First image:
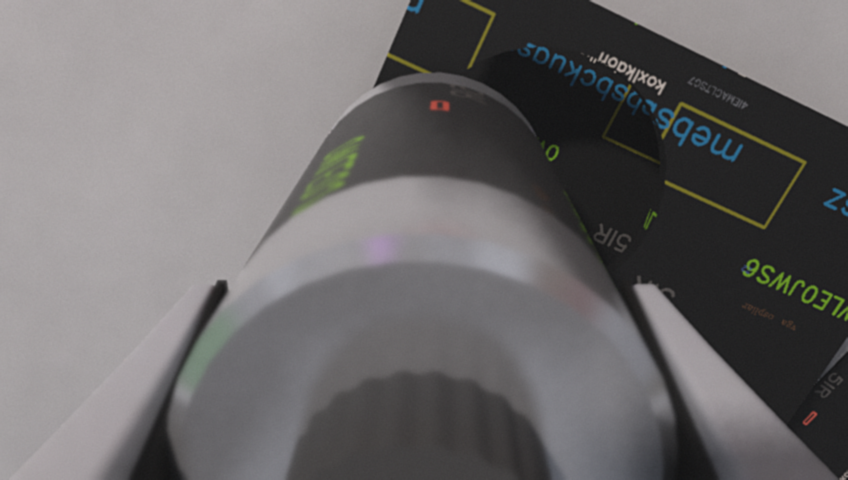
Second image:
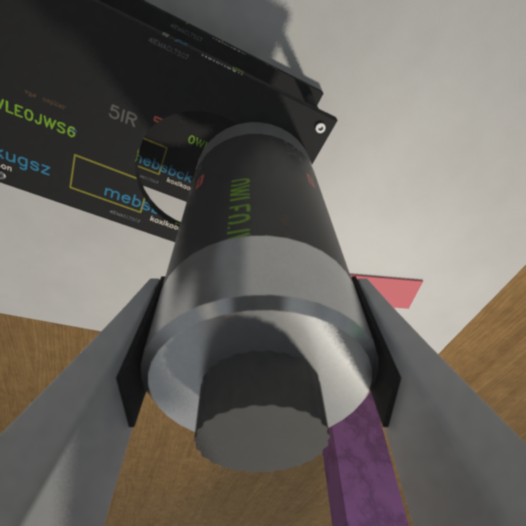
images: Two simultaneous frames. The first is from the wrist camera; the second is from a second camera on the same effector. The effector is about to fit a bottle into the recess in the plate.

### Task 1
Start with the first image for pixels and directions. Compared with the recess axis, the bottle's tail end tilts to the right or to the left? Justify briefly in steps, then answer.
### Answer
Leading end at (432, 186)
50 mm back along its center line: (428, 267)
If it were straight, that would be at (435, 260)
The difference has a component of 8.3 px to the left
At about 5.72 px/mm, that's 8.3 / 5.72 = 1.5 mm
Its tail end leans asin(1.5 / 50) = 2° that way, so its leading end points to the right
Answer: left

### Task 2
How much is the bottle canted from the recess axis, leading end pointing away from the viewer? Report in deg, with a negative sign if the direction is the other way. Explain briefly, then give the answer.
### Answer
Leading end at (432, 186)
50 mm back along its center line: (428, 267)
If it were straight, that would be at (435, 260)
The difference has a component of 5.3 px away from the viewer
At about 5.41 px/mm, that's 5.3 / 5.41 = 1.0 mm
Its tail end leans asin(1.0 / 50) = 1° that way, so its leading end points toward the viewer
Answer: -1

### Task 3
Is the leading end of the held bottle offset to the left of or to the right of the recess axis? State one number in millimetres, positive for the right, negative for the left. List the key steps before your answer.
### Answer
Leading end at (432, 186), recess at (535, 180)
Gap along the axis ≈ 2.6 mm
Pushed straight in, it lands at (432, 183)
Its miss has a component of 100.0 px to the left
Scale that way ≈ 4.21 px/mm
Offset = 100.0 / 4.21 = 23.8 mm
Answer: -23.8
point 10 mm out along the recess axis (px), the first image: (541, 191)
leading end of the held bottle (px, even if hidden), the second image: (254, 180)
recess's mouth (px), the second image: (202, 178)
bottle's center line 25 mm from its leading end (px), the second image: (255, 206)
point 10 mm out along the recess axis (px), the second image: (199, 189)
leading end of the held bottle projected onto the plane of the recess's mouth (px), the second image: (254, 177)

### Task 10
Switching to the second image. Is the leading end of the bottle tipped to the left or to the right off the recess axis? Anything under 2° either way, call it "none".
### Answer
none
